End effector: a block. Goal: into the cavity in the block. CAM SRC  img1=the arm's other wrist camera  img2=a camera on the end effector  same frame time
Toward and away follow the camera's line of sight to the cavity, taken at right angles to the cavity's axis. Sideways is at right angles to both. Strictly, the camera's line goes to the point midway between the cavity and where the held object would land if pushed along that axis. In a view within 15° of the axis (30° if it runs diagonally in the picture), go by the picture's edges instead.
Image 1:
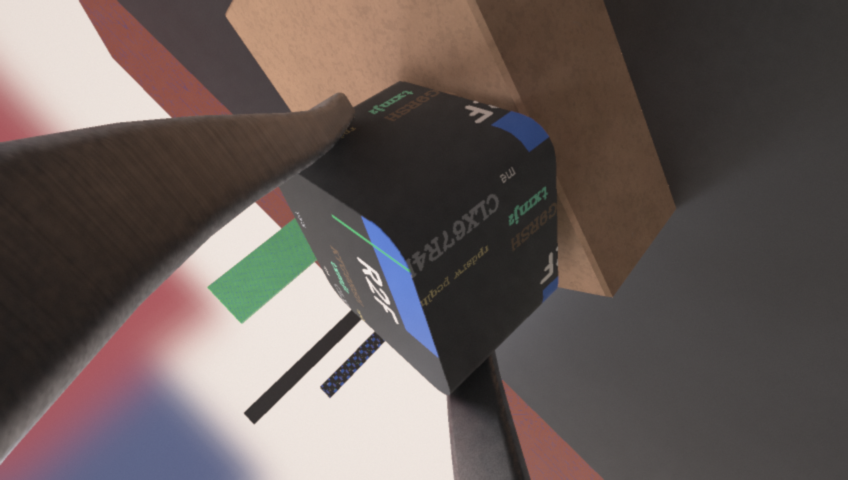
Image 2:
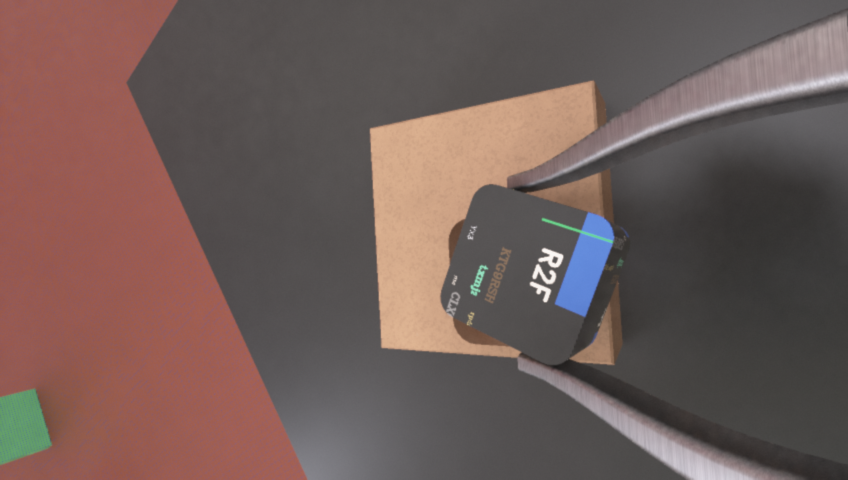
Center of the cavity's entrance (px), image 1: (449, 192)
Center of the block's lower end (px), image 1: (472, 188)
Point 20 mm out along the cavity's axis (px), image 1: (406, 232)
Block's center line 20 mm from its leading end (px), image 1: (418, 230)
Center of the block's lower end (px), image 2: (549, 270)
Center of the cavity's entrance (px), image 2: (510, 280)
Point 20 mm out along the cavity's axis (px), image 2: (495, 284)
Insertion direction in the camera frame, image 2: [0.48, 0.00, 0.88]
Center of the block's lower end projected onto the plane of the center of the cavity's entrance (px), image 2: (552, 269)
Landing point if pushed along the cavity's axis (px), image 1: (485, 177)
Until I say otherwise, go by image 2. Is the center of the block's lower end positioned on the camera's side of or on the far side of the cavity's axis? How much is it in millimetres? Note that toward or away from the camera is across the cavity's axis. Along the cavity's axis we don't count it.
20.5 mm to the camera's side
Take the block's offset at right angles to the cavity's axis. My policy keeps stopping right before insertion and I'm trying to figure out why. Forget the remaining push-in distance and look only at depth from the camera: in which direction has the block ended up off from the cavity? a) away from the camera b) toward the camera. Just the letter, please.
b
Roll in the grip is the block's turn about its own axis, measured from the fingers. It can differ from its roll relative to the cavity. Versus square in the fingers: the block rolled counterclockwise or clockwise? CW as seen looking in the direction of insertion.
Clockwise
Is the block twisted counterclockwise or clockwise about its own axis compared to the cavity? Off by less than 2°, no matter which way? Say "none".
Clockwise
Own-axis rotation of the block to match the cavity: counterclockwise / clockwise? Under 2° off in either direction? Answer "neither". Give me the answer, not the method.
Counterclockwise
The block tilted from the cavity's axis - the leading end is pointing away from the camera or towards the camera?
Towards
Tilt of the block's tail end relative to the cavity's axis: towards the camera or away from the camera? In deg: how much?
2° away
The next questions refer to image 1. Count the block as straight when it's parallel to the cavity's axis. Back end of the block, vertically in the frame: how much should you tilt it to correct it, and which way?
5°, down
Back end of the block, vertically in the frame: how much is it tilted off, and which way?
5°, up
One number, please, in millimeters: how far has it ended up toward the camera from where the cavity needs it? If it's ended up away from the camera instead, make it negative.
+20.2 mm
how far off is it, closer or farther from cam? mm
closer, 20.2 mm
